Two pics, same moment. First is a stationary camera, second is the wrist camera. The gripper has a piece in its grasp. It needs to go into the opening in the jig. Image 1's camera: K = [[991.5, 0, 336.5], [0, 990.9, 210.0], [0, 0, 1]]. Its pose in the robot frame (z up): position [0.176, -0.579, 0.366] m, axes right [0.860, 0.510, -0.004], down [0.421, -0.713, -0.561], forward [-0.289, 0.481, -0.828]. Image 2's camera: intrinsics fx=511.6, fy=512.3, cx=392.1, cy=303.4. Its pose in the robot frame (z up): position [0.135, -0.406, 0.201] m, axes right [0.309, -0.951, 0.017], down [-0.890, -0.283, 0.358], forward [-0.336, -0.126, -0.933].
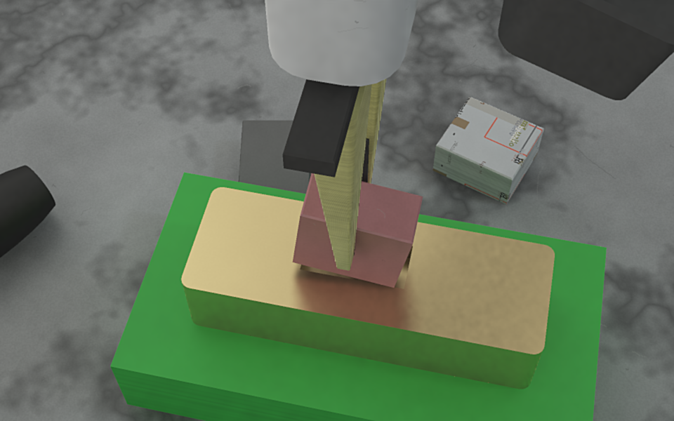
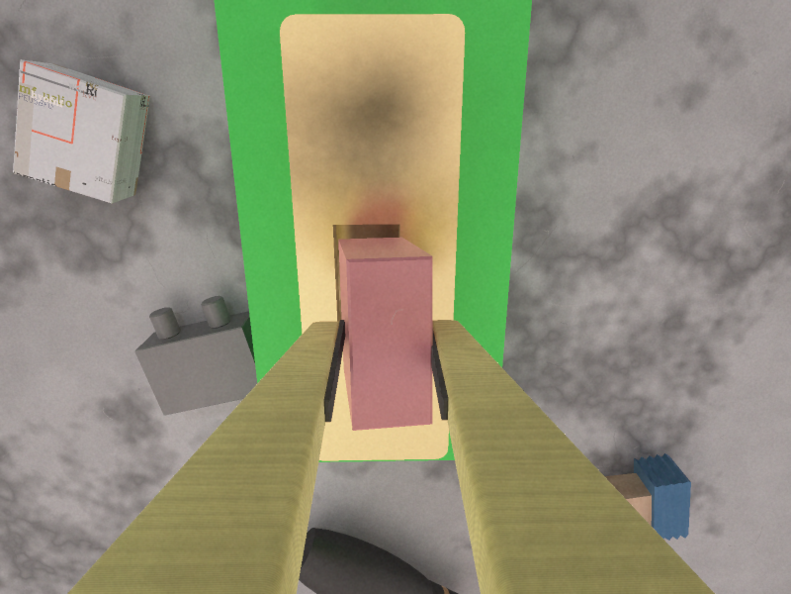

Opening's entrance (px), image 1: (356, 257)
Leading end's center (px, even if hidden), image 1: (348, 253)
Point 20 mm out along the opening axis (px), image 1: (357, 226)
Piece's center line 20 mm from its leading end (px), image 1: (355, 230)
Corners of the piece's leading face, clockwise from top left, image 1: (305, 221), (401, 245), (392, 286), (294, 261)
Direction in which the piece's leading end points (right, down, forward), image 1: [-0.10, 0.43, 0.90]
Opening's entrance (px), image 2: (367, 289)
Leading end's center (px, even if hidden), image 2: (372, 303)
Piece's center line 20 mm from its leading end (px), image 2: (380, 322)
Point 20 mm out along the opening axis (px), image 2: (365, 316)
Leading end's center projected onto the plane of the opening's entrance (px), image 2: (372, 299)
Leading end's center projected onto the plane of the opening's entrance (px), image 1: (348, 258)

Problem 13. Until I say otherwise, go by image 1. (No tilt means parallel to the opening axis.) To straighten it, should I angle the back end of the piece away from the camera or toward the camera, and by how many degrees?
Away from the camera, 8.6 degrees

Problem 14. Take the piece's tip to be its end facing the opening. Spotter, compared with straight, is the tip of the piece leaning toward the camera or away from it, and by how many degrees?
Away from the camera, 8.6°

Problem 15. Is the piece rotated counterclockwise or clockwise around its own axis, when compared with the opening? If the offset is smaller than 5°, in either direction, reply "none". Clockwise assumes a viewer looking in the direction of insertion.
none

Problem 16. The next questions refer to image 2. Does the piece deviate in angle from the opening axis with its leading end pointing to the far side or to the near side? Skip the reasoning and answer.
Far side

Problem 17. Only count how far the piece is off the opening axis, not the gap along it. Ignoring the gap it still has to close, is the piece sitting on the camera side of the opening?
No

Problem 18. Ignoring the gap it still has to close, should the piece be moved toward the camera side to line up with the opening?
Yes
